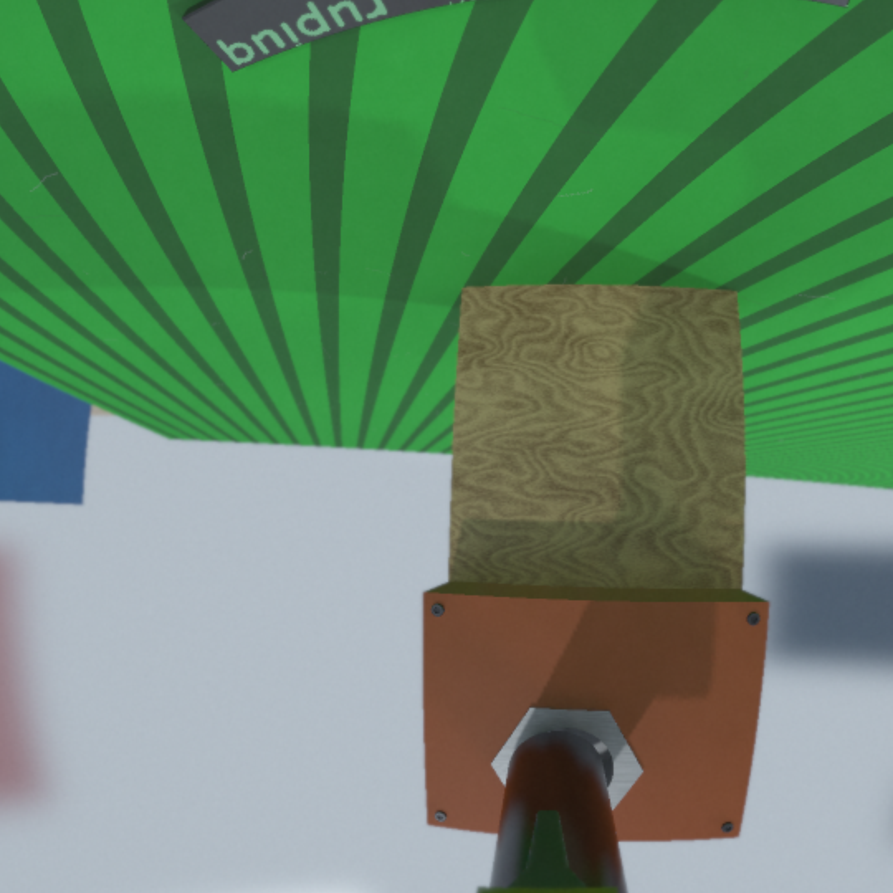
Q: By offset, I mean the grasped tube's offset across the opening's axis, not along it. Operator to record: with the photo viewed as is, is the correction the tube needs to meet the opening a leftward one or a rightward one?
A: Rightward
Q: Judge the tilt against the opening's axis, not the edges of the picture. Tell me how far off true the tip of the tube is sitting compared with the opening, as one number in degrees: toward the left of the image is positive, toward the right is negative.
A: 5°
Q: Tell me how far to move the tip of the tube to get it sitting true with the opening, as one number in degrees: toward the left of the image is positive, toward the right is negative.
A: -5°
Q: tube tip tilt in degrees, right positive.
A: -5
